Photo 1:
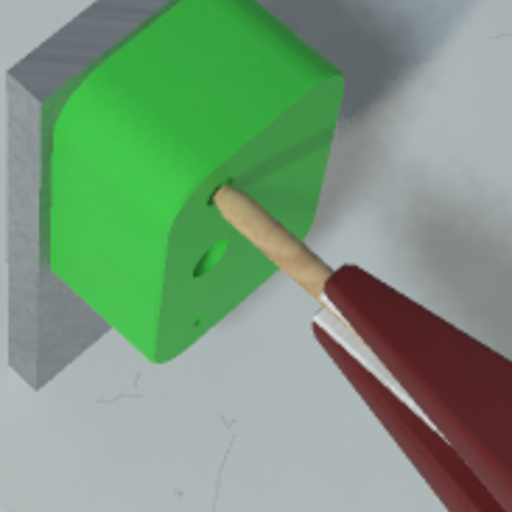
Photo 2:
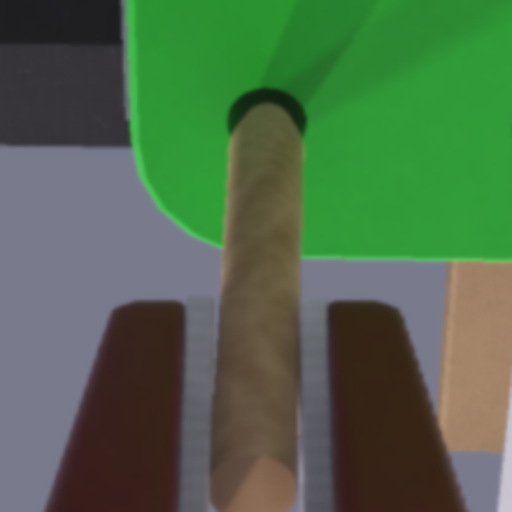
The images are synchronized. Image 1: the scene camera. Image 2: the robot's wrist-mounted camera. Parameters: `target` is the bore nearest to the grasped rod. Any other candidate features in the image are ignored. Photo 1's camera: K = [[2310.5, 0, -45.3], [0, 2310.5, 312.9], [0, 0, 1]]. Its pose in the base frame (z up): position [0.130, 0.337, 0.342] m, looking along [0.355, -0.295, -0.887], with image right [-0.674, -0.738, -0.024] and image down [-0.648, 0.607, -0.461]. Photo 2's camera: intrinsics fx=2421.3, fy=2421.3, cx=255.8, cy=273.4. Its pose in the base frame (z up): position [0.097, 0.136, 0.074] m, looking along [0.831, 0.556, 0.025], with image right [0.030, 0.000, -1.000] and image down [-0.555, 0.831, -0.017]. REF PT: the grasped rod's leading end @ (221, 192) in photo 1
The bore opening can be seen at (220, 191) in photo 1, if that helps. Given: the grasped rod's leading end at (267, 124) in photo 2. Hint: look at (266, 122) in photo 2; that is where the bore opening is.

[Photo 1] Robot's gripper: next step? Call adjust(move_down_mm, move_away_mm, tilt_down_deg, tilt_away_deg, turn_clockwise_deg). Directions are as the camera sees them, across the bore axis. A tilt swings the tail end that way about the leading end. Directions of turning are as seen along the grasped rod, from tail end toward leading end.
adjust(0.0, 0.0, 0, 0, 0)
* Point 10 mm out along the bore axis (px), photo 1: (275, 239)
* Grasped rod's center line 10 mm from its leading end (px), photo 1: (275, 241)
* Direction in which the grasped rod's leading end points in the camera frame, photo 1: [-0.67, -0.65, 0.35]
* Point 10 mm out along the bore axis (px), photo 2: (262, 210)
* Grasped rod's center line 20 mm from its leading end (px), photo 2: (259, 312)
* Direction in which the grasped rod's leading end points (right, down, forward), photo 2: [0.02, -0.56, 0.83]
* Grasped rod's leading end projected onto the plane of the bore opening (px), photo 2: (267, 122)
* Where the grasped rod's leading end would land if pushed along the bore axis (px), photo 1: (220, 191)
